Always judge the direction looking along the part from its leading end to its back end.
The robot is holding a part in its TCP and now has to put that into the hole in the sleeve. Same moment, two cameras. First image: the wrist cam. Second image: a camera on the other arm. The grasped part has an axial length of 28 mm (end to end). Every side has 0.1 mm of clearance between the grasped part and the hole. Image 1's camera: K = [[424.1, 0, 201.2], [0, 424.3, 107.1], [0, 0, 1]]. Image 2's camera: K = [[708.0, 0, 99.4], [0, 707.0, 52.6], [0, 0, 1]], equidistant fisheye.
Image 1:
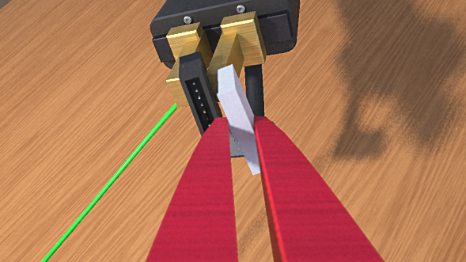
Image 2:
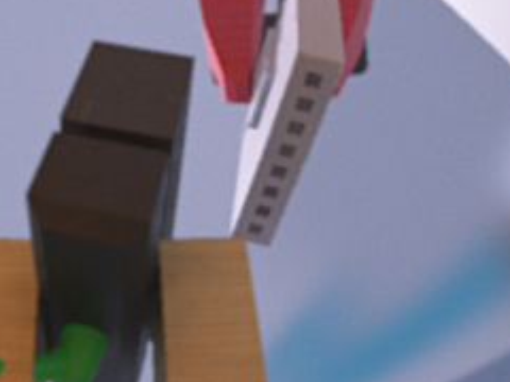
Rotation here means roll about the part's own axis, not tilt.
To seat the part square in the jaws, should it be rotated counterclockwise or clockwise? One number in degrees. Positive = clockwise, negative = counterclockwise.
-21
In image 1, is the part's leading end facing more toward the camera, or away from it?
Away
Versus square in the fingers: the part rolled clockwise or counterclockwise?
Clockwise
